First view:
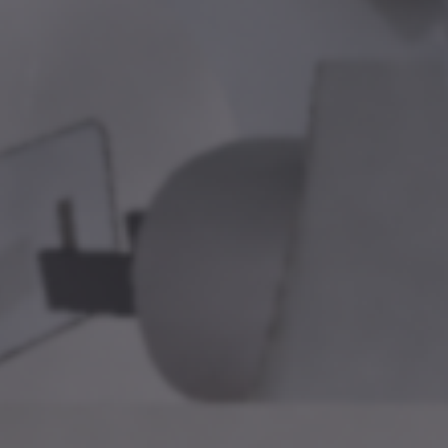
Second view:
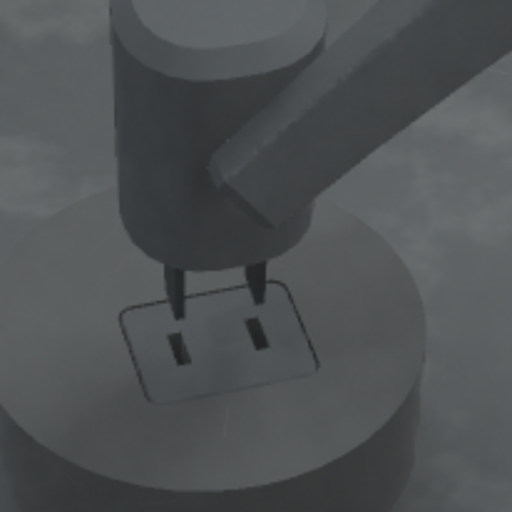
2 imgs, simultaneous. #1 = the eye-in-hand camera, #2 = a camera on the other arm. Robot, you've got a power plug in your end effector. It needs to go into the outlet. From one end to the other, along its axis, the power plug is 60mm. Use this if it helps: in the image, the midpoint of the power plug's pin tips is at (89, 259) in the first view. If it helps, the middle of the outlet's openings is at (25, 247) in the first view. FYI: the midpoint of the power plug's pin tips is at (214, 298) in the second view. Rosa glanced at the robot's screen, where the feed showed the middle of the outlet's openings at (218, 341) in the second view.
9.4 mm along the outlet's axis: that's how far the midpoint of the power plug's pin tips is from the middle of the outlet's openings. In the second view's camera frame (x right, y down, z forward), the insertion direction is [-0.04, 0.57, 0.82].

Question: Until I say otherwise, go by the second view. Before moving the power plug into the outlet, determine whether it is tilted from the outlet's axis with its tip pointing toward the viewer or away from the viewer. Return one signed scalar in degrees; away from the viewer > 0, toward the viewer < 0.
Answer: 7
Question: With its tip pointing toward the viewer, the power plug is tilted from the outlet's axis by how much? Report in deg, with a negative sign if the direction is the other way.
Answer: -7
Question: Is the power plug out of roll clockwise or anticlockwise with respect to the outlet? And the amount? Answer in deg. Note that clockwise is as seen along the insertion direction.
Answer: 0 degrees
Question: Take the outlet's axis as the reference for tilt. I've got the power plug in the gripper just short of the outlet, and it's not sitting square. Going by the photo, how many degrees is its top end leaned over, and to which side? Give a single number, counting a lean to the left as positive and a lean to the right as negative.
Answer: -2°
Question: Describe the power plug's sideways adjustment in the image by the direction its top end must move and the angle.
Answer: Left, 2°
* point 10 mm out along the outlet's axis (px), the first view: (90, 262)
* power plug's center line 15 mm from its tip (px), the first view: (192, 265)
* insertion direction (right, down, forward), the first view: [-0.79, -0.10, 0.60]
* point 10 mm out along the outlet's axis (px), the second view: (216, 294)
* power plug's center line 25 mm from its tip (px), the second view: (216, 184)
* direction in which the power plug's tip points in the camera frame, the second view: [-0.08, 0.47, 0.88]
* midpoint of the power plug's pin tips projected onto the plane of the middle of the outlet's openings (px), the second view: (216, 342)
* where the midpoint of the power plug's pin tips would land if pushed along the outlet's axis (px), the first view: (27, 245)
